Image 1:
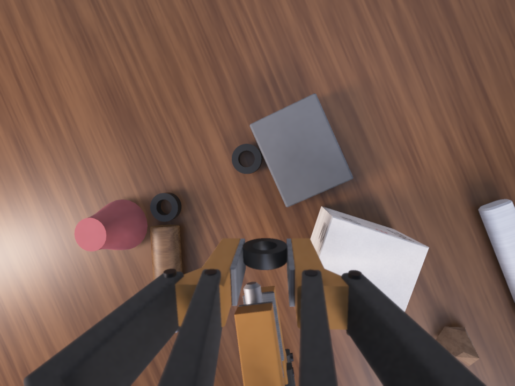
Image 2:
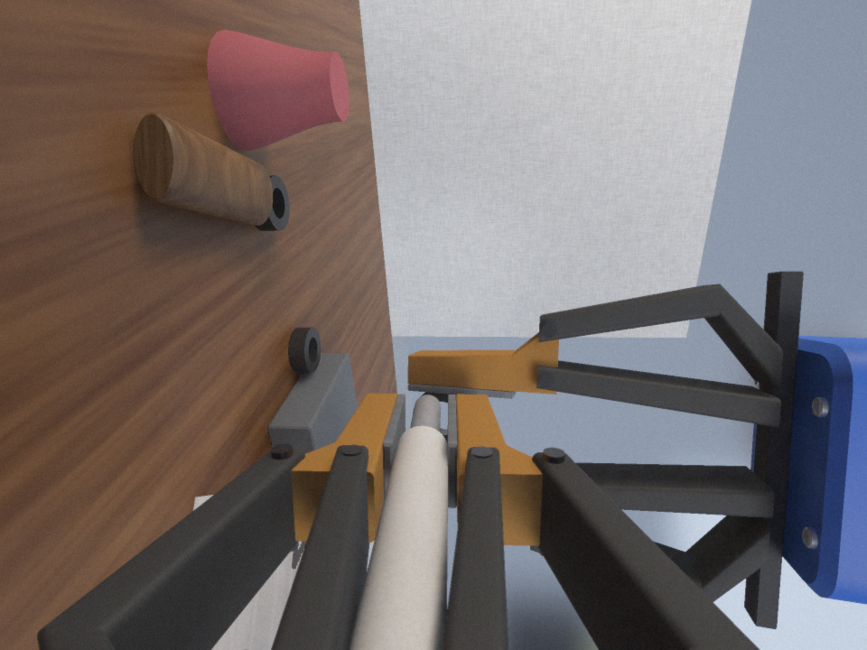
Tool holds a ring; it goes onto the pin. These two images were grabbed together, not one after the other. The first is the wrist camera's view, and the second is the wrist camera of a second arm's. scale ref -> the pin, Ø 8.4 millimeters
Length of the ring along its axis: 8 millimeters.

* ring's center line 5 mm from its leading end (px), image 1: (264, 250)
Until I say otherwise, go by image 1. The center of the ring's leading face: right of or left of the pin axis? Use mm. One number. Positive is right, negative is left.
8.2
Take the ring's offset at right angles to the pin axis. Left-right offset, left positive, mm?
-8.2 mm
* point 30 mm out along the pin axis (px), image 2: (431, 376)
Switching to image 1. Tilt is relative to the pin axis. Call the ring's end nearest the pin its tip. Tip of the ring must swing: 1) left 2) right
2
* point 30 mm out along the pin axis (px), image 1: (242, 222)
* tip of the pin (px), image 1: (251, 283)
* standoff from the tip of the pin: 10.8 mm
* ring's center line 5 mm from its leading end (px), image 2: (444, 415)
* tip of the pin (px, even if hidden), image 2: (427, 405)
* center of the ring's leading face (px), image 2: (441, 418)
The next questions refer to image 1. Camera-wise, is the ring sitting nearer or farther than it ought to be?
nearer
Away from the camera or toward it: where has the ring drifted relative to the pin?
Toward it
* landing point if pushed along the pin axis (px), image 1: (268, 283)
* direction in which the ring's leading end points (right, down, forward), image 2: [-0.25, 0.05, -0.97]
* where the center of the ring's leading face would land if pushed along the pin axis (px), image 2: (440, 431)
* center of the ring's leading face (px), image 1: (265, 260)
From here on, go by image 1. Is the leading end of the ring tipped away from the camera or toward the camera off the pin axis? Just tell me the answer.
away
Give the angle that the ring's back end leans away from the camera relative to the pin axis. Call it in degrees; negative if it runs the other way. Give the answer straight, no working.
-13
